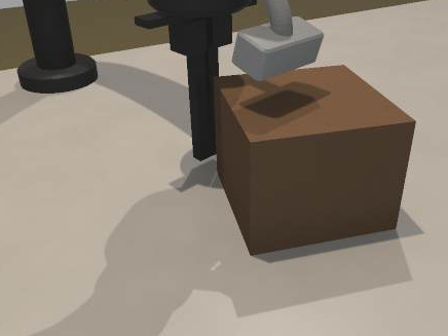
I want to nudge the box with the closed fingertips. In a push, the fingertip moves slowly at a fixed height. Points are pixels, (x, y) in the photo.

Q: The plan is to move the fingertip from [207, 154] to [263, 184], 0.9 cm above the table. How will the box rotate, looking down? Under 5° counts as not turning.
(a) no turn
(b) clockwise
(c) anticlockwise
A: c
